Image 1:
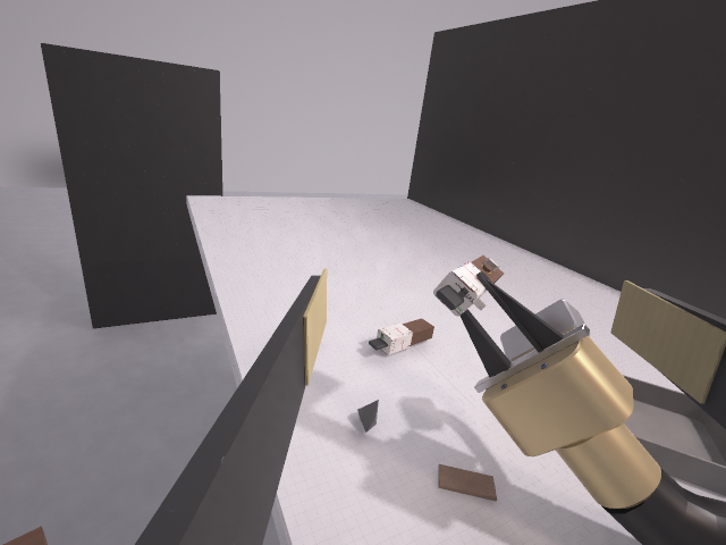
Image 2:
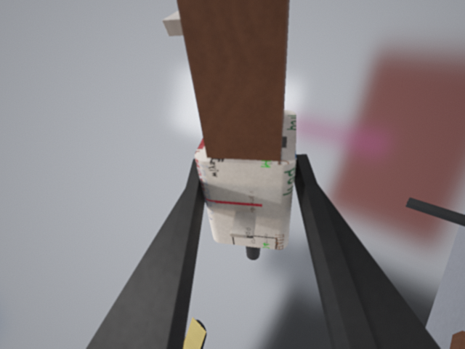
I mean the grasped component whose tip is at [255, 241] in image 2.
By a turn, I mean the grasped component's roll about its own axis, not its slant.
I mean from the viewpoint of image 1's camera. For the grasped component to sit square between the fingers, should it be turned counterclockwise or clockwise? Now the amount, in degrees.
Clockwise, 9 degrees

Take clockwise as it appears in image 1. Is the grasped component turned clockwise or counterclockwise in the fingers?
Counterclockwise

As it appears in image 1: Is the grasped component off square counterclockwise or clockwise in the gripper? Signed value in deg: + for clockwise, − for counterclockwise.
-9

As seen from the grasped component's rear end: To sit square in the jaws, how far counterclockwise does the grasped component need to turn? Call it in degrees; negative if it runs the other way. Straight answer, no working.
9
